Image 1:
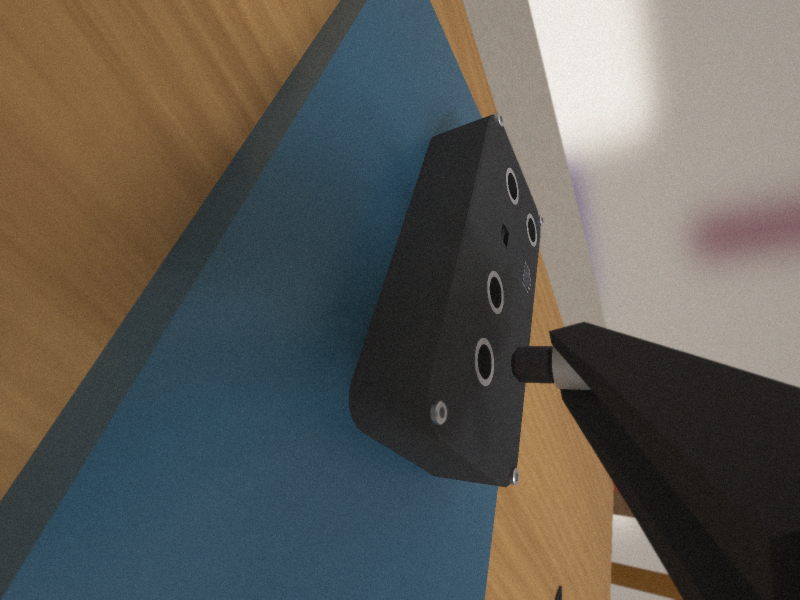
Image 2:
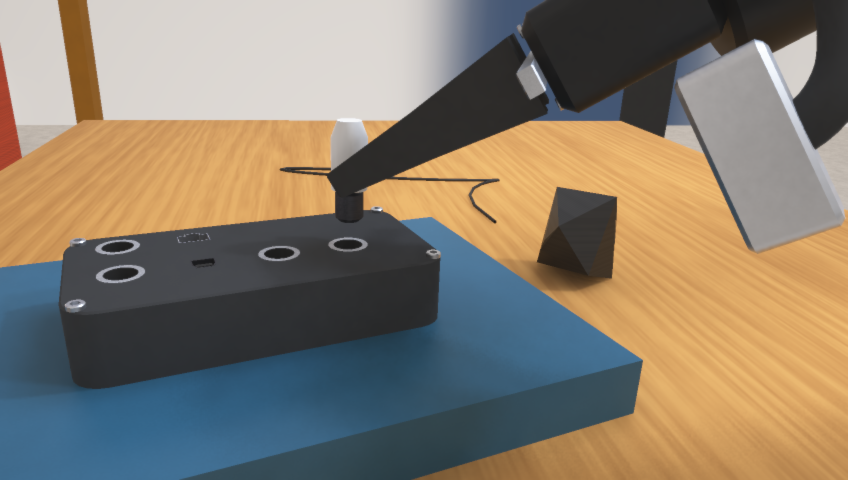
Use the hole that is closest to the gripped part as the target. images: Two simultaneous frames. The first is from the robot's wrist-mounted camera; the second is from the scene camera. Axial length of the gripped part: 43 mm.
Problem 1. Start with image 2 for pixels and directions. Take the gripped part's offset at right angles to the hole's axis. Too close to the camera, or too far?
Too far.

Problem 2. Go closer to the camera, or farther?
Closer.
